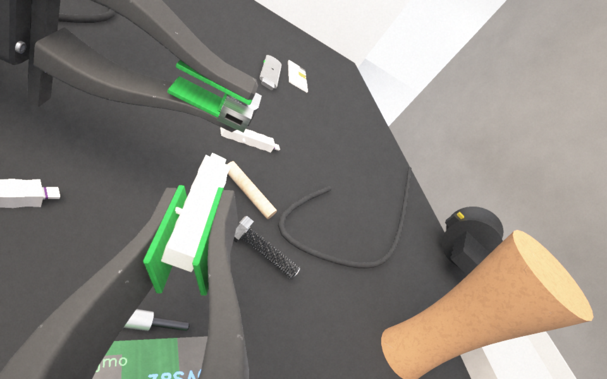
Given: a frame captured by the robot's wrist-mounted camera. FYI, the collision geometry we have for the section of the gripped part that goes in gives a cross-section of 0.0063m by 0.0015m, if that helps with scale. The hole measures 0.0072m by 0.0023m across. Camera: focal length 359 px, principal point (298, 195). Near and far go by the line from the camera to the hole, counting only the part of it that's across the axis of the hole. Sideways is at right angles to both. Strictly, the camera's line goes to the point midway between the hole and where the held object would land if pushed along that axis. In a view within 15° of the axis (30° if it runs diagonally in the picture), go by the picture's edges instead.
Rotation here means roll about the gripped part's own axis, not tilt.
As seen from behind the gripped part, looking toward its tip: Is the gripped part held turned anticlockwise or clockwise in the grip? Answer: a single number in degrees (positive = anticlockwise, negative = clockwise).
-29.1
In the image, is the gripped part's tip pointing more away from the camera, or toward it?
Away
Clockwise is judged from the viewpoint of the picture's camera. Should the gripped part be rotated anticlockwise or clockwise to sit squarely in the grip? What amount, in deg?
Anticlockwise, 29.1°
